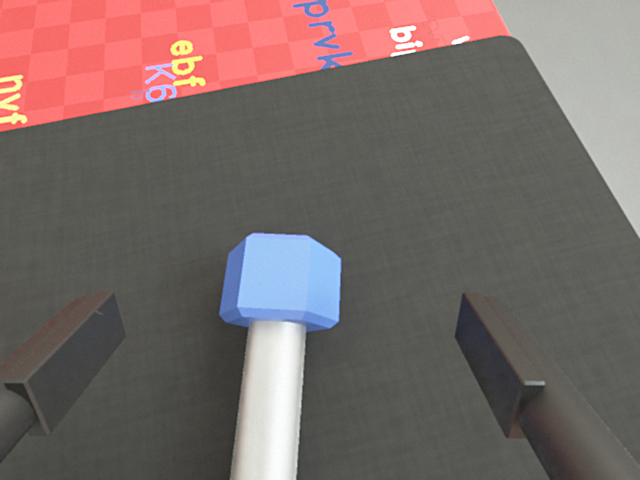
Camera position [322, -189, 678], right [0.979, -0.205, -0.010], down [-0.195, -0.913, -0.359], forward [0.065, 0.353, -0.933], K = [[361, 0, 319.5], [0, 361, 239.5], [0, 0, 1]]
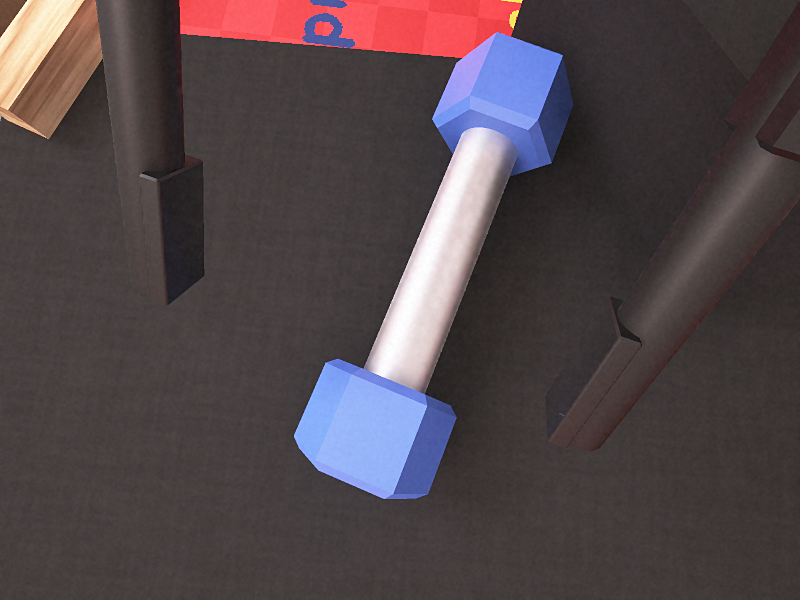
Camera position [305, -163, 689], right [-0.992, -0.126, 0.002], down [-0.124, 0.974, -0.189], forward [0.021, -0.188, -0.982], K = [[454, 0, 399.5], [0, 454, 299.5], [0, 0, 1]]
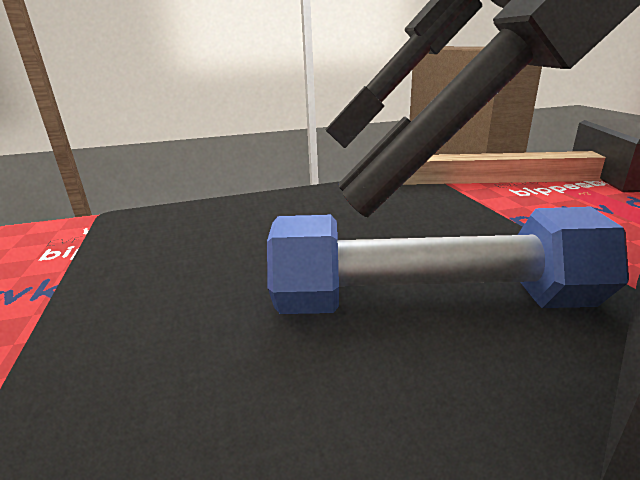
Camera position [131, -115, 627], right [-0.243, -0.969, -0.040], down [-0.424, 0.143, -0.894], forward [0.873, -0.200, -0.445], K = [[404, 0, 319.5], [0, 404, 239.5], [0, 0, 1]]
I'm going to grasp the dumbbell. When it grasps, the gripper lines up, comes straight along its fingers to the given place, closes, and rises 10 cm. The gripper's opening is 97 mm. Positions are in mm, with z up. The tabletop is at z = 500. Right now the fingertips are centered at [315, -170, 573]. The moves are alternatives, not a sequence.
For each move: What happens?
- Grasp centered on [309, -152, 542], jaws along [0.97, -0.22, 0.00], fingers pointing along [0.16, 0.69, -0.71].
It slips out of the fingers as they lift.
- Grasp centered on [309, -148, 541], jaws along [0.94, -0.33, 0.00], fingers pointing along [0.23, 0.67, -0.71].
It slips out of the fingers as they lift.
